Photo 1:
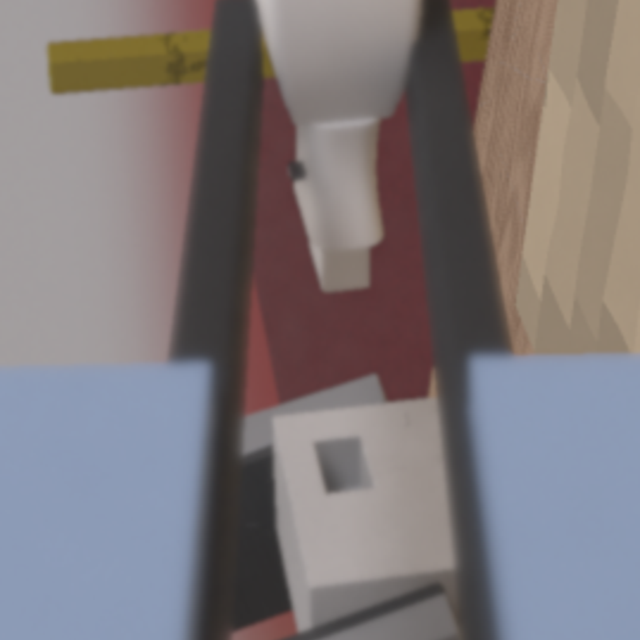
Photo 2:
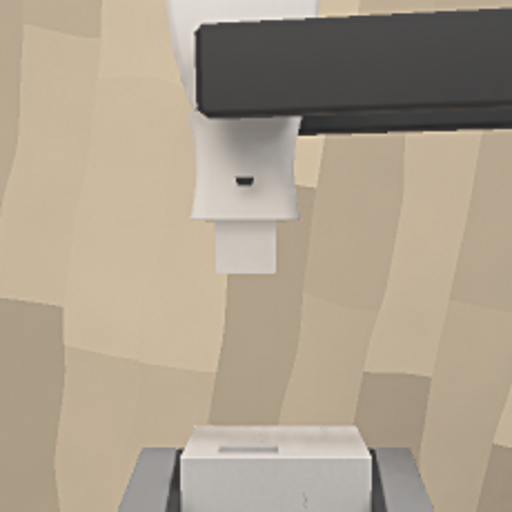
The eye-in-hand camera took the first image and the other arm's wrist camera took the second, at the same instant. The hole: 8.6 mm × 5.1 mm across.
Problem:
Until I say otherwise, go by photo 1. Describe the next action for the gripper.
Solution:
It's lined up and straight, so guide it straight in.

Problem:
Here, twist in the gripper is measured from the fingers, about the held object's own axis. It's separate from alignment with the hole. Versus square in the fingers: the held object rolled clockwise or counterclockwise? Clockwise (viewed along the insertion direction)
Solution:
Counterclockwise
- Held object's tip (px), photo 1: (339, 268)
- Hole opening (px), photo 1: (343, 463)
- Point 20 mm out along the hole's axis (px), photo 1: (340, 306)
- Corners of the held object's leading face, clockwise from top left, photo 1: (312, 250), (354, 245), (367, 286), (324, 292)
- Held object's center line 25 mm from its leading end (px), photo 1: (331, 43)
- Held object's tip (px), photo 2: (246, 273)
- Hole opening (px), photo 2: (248, 448)
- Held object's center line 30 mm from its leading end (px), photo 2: (244, 30)
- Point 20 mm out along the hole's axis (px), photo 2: (247, 307)
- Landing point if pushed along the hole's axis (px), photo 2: (248, 448)
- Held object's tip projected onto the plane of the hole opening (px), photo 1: (343, 463)

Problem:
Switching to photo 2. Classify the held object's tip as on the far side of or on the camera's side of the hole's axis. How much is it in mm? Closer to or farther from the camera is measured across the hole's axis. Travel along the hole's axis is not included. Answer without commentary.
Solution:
0 mm

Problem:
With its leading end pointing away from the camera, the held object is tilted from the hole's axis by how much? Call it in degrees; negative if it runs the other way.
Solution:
1

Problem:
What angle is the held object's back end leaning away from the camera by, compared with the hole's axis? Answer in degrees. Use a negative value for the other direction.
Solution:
-1
